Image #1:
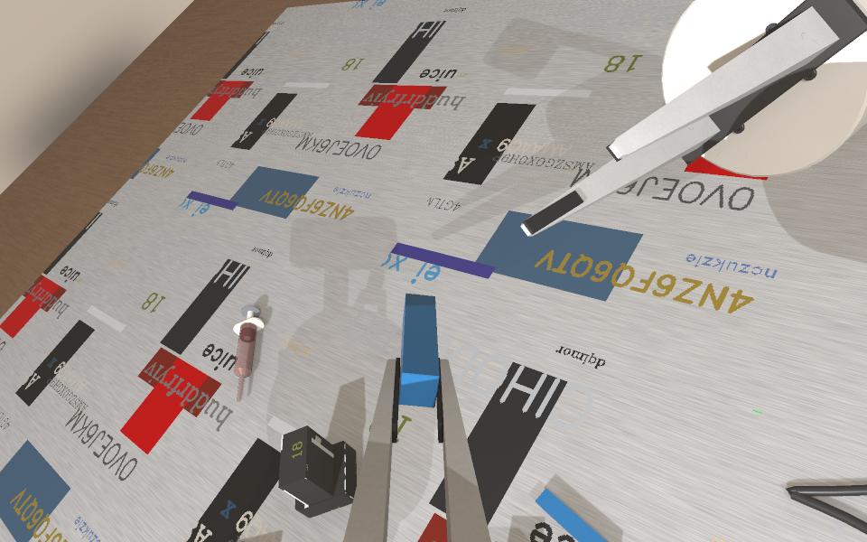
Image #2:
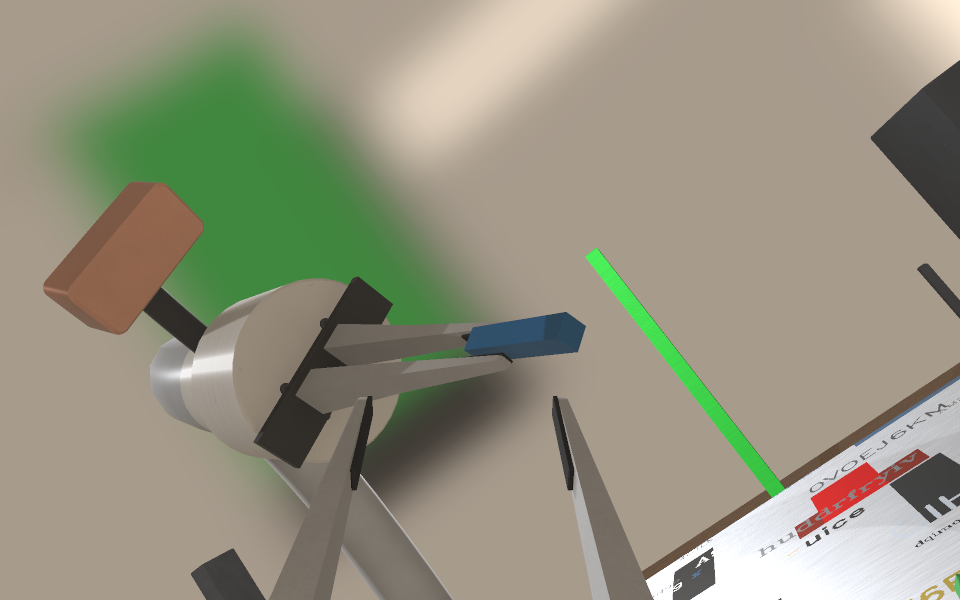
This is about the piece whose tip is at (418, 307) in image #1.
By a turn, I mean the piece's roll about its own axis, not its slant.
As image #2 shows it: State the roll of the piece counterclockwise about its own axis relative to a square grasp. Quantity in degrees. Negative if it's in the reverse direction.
6
